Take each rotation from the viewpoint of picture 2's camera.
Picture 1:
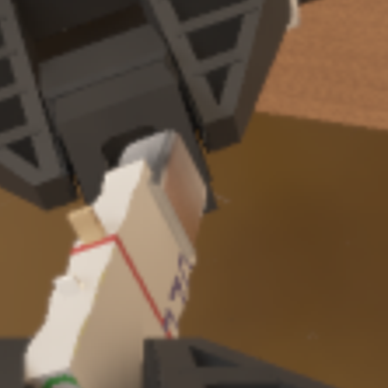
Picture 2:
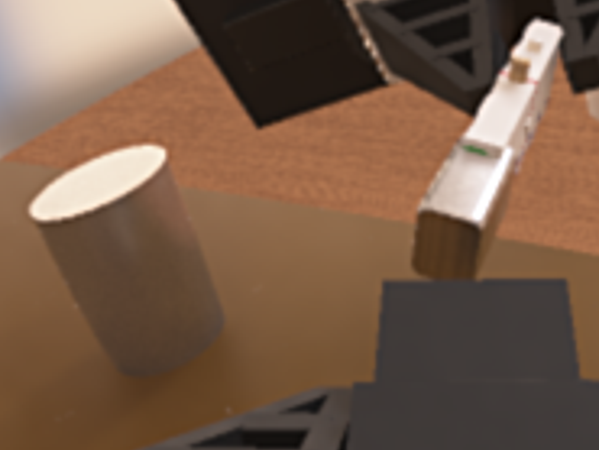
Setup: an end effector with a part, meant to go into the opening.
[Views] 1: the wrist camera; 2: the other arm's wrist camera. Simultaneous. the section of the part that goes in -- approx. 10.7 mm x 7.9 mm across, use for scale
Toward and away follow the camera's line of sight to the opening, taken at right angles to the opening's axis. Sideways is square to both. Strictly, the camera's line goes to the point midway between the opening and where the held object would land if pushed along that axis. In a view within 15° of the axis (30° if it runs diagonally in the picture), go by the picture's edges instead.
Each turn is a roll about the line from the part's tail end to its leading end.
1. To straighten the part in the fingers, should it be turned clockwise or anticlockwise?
anticlockwise
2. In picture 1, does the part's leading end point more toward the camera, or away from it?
away
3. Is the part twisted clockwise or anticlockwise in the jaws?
clockwise
